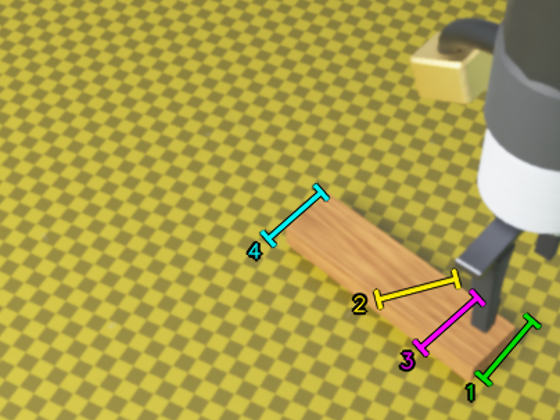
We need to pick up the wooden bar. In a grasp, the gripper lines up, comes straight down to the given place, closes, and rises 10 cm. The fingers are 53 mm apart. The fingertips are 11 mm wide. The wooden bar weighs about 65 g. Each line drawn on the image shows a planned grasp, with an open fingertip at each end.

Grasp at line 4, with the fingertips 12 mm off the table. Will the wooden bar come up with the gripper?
No.
